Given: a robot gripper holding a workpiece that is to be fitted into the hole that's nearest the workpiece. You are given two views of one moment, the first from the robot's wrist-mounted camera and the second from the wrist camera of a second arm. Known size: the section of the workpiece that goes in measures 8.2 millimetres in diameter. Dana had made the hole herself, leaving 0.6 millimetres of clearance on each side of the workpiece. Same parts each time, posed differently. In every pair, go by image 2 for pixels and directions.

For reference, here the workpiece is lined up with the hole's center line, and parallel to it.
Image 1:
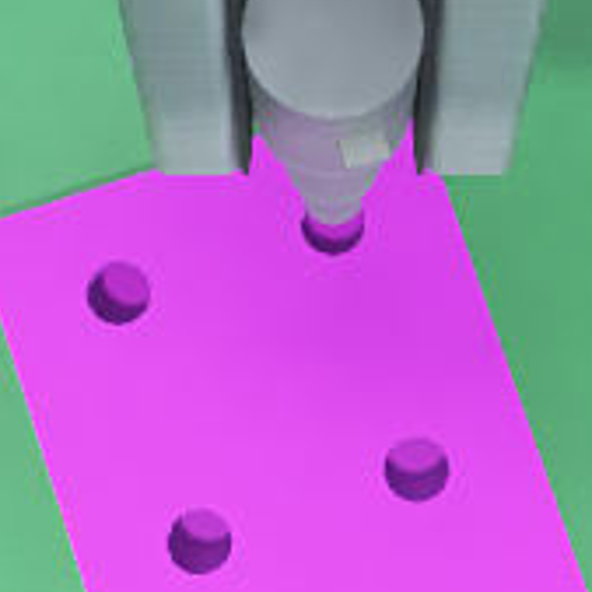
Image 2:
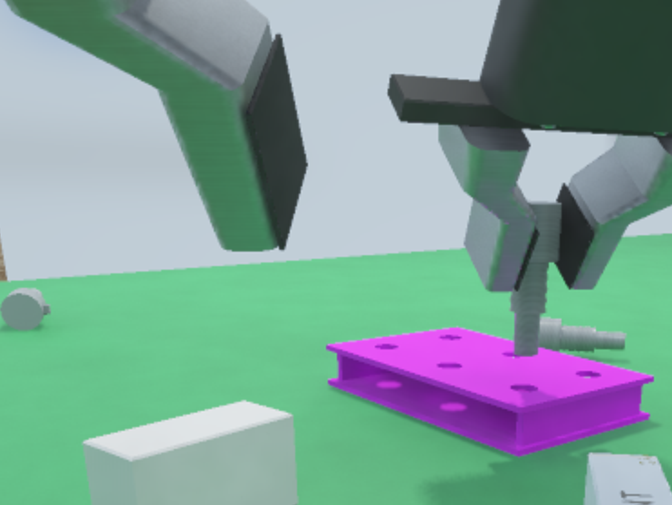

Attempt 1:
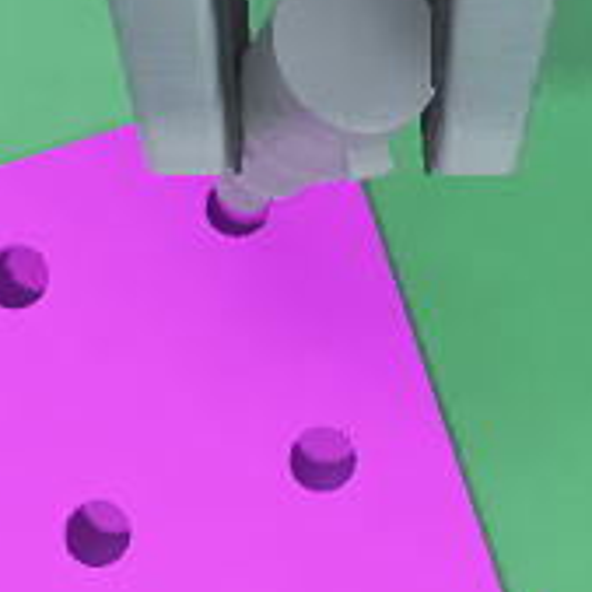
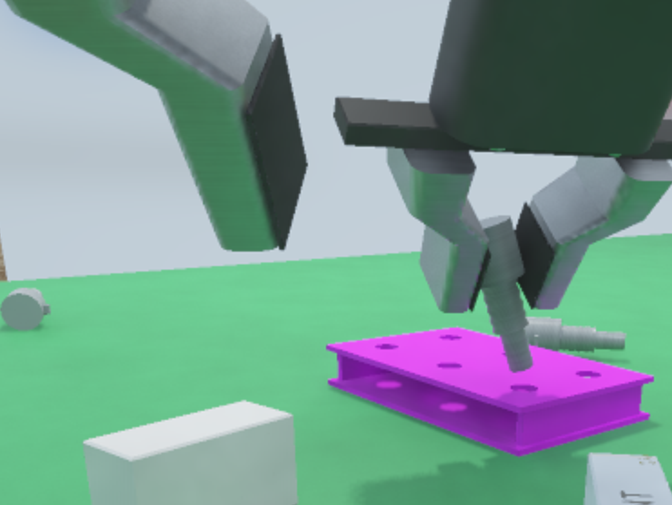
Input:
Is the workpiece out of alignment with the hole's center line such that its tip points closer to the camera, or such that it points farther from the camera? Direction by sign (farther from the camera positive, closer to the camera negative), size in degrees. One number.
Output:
6

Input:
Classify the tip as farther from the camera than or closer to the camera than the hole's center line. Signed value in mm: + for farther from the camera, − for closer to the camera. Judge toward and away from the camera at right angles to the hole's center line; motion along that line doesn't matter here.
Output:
-1

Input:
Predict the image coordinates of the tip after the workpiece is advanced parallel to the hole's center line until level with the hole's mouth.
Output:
[520, 388]

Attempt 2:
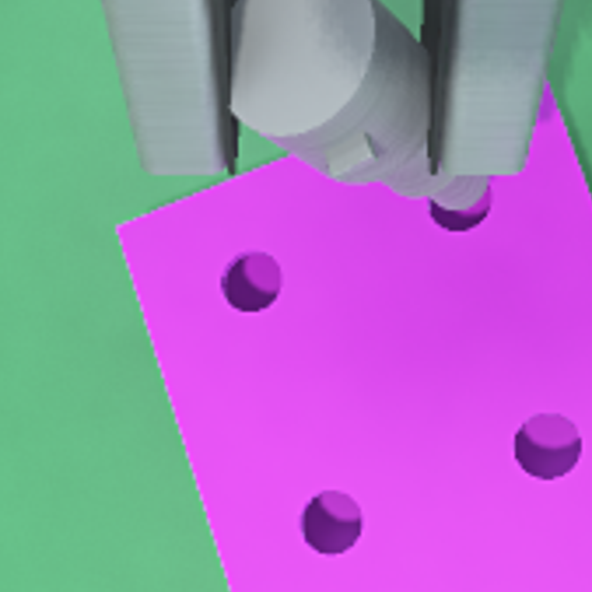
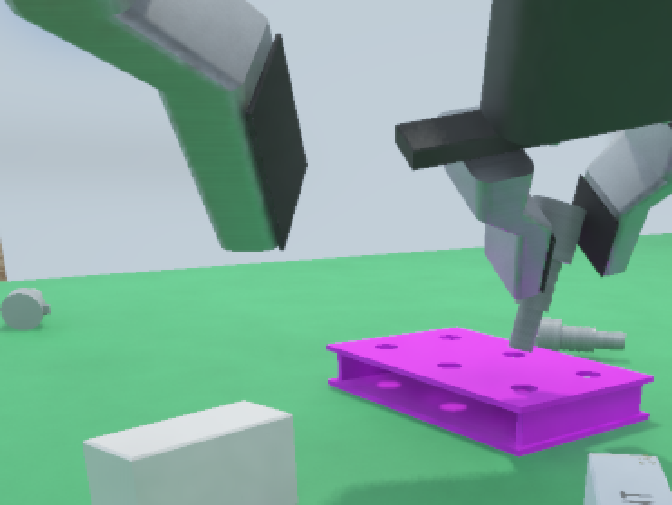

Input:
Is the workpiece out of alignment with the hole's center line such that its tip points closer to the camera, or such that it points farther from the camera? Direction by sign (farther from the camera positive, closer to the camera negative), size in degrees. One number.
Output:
-8

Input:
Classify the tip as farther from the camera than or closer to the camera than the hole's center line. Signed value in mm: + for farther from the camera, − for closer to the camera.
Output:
1

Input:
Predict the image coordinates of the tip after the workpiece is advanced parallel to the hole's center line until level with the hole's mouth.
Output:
[518, 387]

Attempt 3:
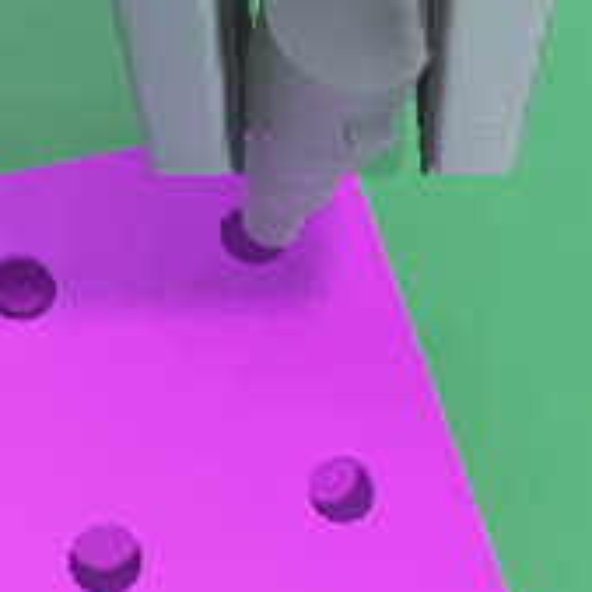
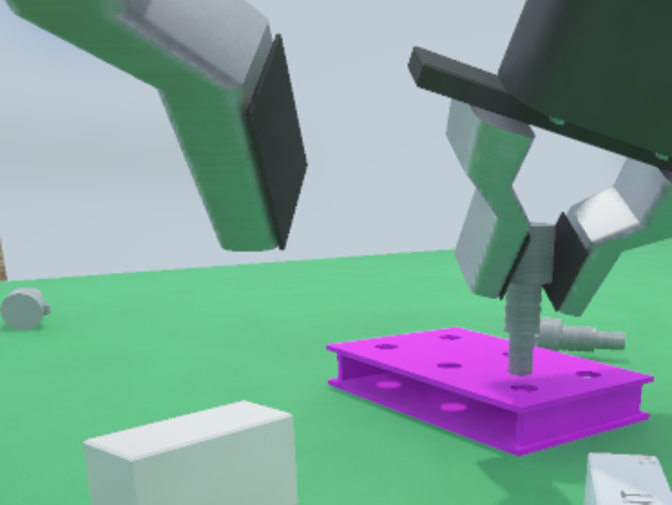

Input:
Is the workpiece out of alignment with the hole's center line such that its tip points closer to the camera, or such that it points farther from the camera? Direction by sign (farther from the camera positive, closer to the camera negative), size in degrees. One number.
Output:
0

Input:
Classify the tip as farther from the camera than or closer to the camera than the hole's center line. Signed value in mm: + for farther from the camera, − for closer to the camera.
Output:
0

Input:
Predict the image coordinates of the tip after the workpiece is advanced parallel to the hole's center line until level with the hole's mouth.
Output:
[519, 388]

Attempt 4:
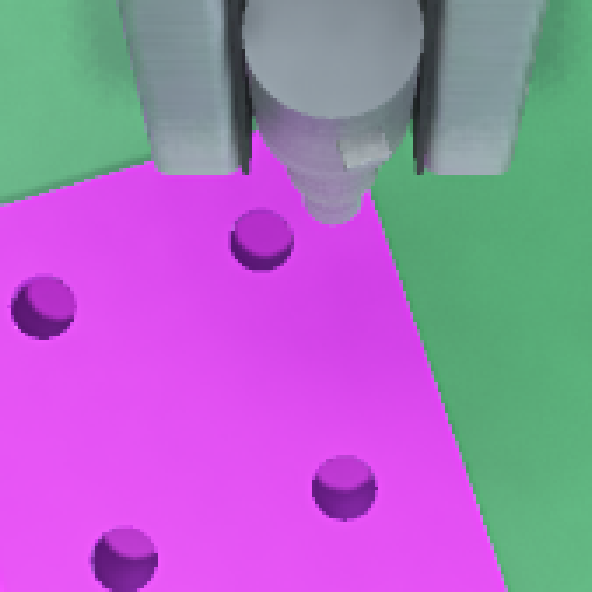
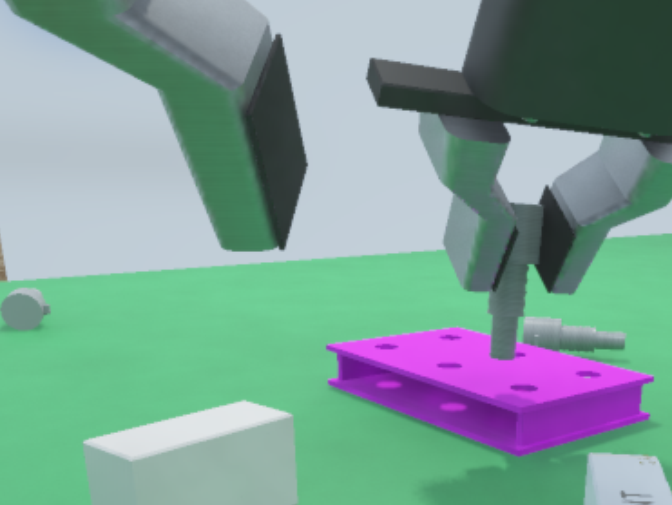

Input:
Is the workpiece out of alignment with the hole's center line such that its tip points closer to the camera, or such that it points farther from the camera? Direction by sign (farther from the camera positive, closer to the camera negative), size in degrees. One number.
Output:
-2

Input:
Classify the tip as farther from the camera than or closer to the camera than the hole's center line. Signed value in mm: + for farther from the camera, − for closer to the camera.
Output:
-7

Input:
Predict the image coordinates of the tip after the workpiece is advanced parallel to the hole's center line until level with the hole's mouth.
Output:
[500, 392]
